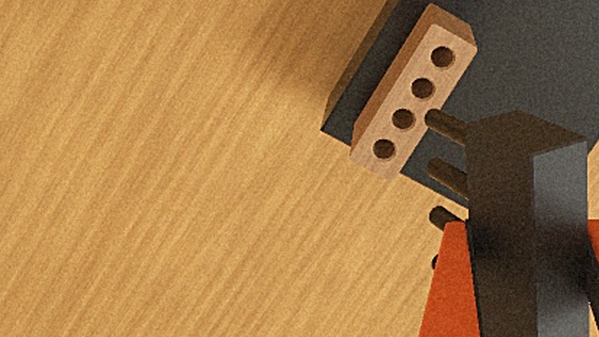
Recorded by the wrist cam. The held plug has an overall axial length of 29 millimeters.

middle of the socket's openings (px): [412, 104]
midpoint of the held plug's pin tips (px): [436, 191]
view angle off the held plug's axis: 39°
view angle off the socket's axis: 23°
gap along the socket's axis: 39 mm
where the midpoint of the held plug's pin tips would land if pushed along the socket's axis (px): [427, 96]
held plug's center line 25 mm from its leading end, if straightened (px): [445, 294]

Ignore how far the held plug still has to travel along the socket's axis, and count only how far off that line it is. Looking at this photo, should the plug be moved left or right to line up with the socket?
It should be moved left.

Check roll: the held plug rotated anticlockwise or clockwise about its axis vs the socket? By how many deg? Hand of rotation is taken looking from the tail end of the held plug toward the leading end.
anticlockwise, 32°

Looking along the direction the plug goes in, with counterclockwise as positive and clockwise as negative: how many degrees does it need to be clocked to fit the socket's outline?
-32°

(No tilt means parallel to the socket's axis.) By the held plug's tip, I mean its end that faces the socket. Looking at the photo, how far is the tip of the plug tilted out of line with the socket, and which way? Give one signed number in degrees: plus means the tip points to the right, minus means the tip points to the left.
-30°

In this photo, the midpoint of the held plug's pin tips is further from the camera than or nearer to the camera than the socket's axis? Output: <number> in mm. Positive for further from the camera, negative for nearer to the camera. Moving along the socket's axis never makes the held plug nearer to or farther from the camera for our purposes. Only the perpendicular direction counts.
-2

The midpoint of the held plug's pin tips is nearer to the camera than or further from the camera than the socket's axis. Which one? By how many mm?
nearer, 2 mm

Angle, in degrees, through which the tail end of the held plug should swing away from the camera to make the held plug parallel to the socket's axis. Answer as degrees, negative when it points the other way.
+5

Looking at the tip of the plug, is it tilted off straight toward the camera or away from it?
Away
